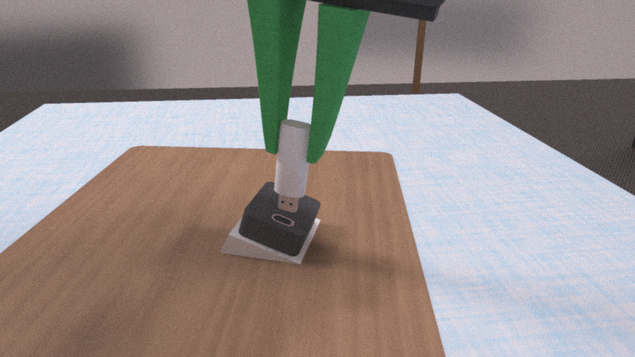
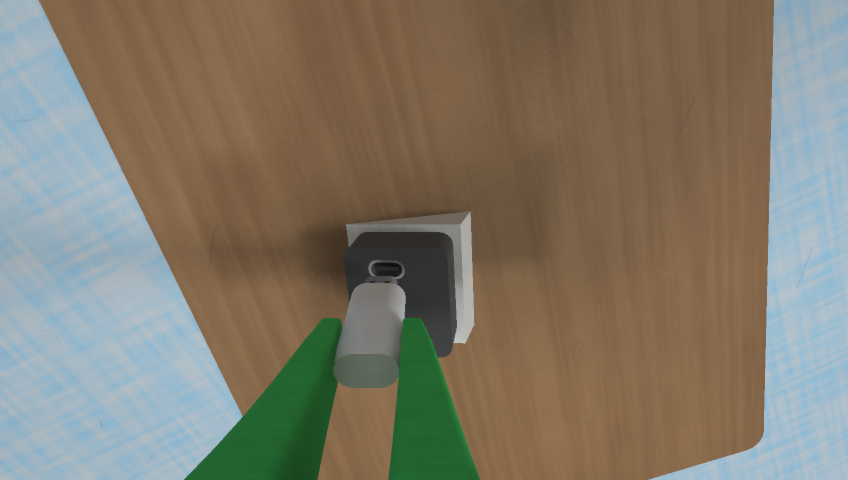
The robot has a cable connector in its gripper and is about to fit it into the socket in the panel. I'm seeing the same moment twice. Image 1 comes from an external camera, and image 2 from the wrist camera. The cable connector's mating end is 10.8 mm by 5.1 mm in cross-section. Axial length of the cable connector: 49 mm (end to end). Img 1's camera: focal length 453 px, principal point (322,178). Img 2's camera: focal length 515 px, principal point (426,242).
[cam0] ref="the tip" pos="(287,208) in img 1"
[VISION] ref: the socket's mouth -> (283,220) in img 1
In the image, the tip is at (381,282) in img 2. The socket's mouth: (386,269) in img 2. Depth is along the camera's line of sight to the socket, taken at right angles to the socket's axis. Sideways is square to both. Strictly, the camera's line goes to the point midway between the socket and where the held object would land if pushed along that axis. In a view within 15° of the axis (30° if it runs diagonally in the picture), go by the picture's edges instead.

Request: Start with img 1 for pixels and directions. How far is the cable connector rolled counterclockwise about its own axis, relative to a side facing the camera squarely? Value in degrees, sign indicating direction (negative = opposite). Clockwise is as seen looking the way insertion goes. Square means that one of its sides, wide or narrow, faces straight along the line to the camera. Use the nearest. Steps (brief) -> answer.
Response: Across its tip, its midline runs from (278,206) to (296,211)
Square to the camera, that would run from (277,207) to (297,209)
So it's rolled about 17° clockwise
Final answer: -17
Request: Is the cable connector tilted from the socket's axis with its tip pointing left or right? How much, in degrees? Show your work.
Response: Tip at (287,208)
30 mm back along its center line: (293,159)
If it were straight, that would be at (303,162)
The difference has a component of 10.5 px left
At about 1.93 px/mm, that's 10.5 / 1.93 = 5.4 mm
Its rear end leans asin(5.4 / 30) = 10° that way, so its tip points right
Final answer: 10° right
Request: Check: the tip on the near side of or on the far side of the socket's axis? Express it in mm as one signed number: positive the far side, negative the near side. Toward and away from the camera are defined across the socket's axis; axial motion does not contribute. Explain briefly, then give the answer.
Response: Img 1: tip at (287,208), socket at (283,220)
Img 2: tip at (381,282), socket at (386,269)
Let g be the gap along the axis, d the offset away from img 1's camera, and s the offset to the right in img 1
s ≈ 0.4 mm
In img 1 it looks 6.6 mm out along the axis: 0.83 g + 0.55 d = 6.6
In img 2 it looks 0.6 mm across the axis (right is positive): 0.63 d - 0.78 s = 0.6
Solving: g = 7.0 mm, d = 1.4 mm
Final answer: 1.4
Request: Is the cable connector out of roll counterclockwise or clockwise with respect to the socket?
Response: clockwise
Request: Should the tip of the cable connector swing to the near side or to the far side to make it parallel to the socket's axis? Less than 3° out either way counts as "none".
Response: none
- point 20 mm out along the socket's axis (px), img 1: (293,190)
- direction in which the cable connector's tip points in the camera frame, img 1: [-0.13, 0.89, 0.44]
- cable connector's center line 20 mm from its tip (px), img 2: (376,312)
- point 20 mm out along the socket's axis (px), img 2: (370,297)
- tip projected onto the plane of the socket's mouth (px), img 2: (386,273)
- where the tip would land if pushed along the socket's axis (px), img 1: (284,218)
